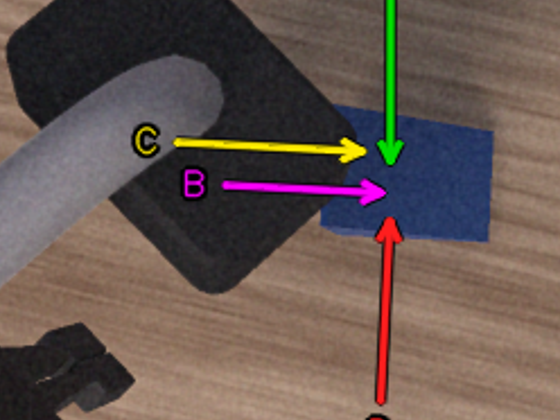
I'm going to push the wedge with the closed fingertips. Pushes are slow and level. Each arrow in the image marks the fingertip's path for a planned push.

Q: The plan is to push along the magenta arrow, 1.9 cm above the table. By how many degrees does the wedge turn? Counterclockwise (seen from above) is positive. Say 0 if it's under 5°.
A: 39

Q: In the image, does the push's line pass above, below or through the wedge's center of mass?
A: Below it

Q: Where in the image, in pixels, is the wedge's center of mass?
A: [390, 177]

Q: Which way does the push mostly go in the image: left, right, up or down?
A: right

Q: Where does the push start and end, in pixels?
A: From [225, 185] to [381, 192]
